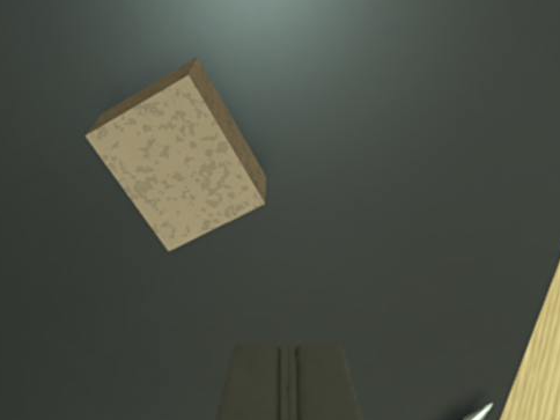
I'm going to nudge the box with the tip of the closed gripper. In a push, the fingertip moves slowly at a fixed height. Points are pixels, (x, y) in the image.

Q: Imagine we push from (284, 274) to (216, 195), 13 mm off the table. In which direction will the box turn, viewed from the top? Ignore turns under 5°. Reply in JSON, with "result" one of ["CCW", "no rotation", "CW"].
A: {"result": "no rotation"}
